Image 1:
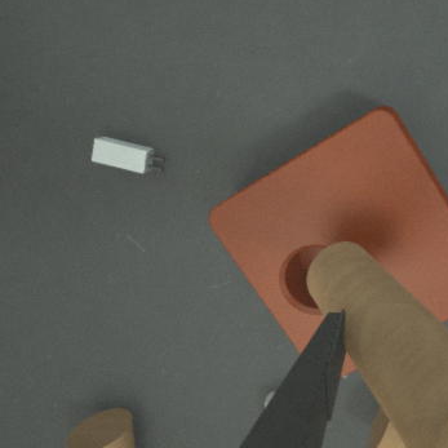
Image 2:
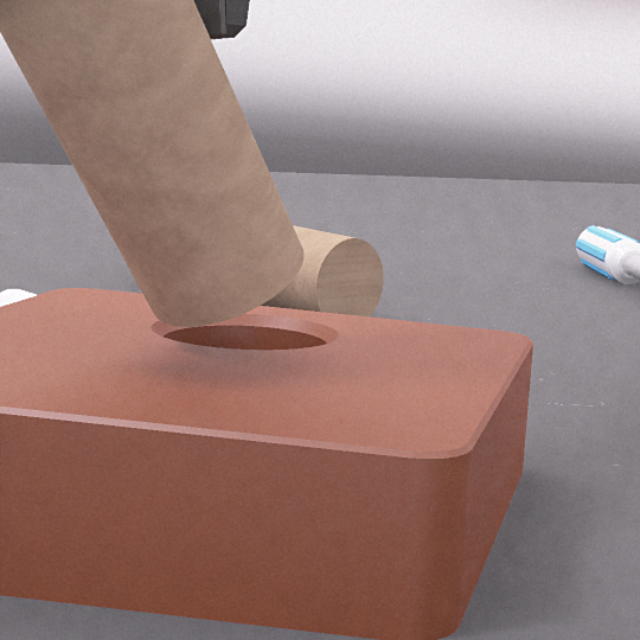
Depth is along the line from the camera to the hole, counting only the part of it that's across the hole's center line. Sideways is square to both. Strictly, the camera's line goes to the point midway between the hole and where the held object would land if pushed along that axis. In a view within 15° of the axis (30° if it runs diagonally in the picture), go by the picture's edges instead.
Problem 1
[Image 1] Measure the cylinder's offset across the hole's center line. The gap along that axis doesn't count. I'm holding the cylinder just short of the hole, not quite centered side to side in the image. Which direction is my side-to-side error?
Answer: Rightward.

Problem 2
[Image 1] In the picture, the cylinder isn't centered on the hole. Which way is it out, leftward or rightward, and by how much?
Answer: Rightward, 8 mm

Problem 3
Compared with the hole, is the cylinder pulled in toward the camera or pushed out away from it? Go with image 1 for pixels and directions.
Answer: Pulled in

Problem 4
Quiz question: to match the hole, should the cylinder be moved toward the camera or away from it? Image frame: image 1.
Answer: Away from it

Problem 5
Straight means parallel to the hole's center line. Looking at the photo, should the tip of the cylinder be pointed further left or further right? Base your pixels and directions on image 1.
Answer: It should be pointed further right.

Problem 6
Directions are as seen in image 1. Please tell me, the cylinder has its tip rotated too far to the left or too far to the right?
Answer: Too far to the left.
